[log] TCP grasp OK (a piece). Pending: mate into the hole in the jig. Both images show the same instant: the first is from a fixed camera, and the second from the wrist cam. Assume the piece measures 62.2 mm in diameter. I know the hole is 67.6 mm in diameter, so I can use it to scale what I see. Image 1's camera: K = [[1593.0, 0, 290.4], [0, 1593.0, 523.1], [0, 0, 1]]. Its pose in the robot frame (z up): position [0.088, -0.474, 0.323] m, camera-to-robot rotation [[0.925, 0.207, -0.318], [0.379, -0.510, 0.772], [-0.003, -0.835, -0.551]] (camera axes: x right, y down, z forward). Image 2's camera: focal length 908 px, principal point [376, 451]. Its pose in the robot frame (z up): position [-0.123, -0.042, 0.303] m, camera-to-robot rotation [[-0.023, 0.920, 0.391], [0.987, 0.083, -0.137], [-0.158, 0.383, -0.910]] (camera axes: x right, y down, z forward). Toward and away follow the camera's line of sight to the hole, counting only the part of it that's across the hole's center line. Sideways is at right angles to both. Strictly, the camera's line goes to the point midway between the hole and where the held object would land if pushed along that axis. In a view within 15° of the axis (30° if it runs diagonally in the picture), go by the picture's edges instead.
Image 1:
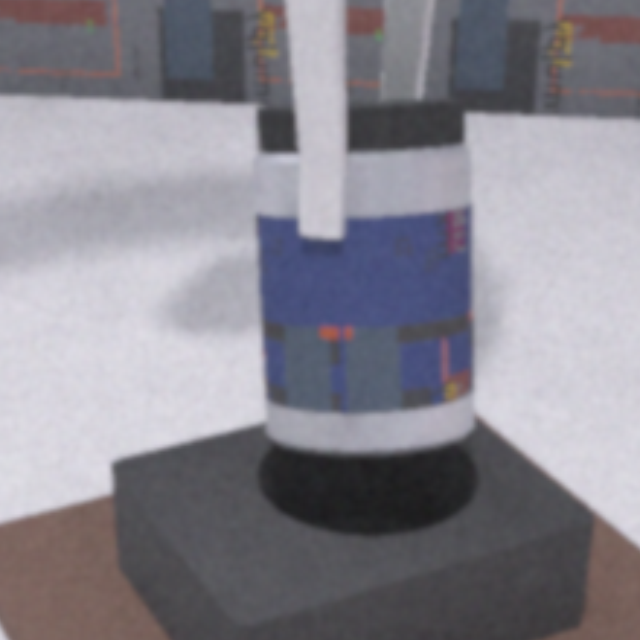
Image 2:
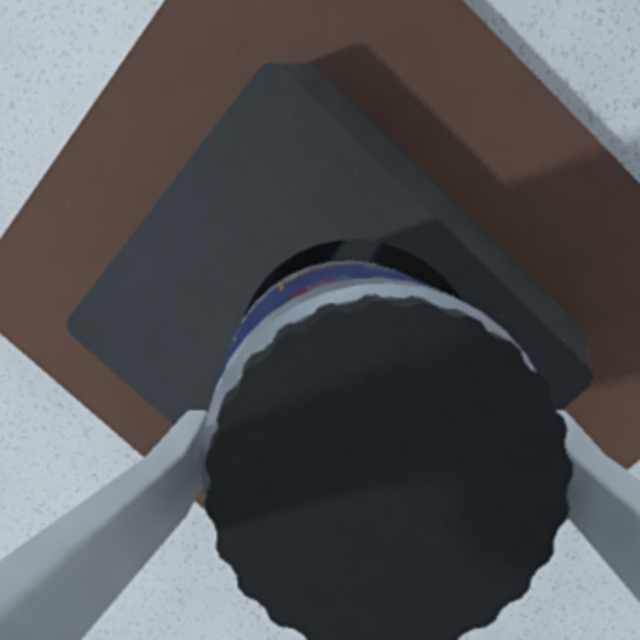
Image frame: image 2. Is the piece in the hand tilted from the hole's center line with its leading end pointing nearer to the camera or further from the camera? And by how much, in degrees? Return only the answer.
15° further
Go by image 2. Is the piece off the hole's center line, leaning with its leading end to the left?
Yes
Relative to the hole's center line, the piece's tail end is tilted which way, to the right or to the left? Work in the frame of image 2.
Right
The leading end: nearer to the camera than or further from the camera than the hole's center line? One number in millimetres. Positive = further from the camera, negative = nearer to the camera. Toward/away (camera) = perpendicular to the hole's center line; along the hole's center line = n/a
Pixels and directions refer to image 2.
0
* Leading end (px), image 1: [370, 432]
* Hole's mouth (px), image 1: [367, 474]
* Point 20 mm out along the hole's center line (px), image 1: [369, 417]
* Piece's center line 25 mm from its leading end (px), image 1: [367, 349]
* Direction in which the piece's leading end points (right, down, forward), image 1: [0.04, 0.96, 0.28]
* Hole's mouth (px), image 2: [357, 363]
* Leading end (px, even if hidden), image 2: [347, 382]
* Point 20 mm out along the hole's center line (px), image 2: [343, 387]
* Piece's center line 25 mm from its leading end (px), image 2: [355, 401]
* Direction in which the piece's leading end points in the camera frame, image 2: [-0.11, -0.25, 0.96]
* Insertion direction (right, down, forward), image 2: [0.16, -0.38, 0.91]
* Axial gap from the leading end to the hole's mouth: 15 mm
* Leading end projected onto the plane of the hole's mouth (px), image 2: [357, 365]
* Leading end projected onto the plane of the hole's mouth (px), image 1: [369, 474]
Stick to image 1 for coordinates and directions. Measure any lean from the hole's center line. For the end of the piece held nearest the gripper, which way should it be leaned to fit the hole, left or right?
right
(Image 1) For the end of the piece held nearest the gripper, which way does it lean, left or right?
left
